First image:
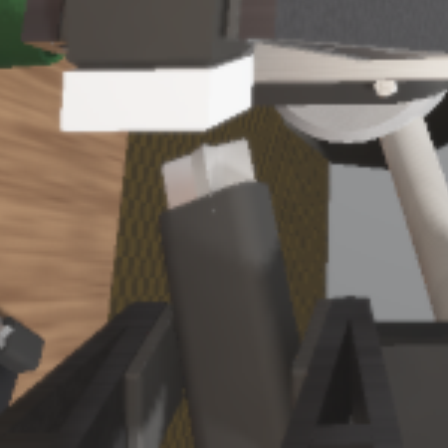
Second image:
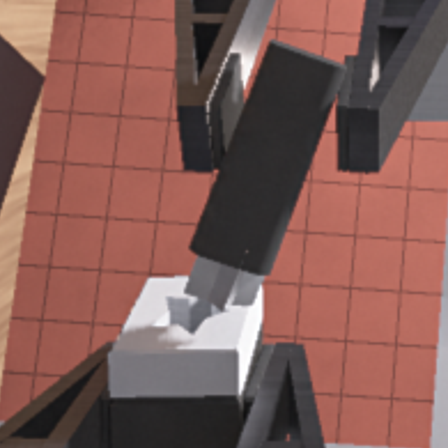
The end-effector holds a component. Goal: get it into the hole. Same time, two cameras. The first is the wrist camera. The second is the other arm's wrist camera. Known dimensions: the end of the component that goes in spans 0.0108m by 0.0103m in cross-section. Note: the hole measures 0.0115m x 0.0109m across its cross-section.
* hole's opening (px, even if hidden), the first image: (161, 119)
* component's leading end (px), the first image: (205, 154)
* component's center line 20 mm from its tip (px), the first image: (234, 314)
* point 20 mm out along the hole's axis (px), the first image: (151, 283)
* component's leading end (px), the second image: (216, 295)
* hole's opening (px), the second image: (190, 310)
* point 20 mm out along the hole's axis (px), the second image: (187, 188)
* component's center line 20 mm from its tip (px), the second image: (267, 162)
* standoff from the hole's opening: 5 mm
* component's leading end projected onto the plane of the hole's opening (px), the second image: (217, 327)
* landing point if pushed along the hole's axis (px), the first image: (207, 114)
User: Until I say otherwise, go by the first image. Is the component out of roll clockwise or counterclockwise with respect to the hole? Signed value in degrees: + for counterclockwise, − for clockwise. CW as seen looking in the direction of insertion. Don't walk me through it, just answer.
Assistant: 2
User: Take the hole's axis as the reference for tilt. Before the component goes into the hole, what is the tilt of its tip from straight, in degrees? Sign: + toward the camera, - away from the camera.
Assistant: -23°
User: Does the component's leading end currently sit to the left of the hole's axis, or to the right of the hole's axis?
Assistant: right
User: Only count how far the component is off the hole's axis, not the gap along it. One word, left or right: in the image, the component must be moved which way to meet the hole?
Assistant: left
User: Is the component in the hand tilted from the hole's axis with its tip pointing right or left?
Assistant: left
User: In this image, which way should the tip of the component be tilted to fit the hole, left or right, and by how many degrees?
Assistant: Right, 13 degrees
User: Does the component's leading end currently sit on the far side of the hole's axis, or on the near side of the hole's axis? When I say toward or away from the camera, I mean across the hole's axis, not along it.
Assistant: far side
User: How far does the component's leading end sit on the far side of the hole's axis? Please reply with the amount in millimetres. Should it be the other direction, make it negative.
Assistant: 2
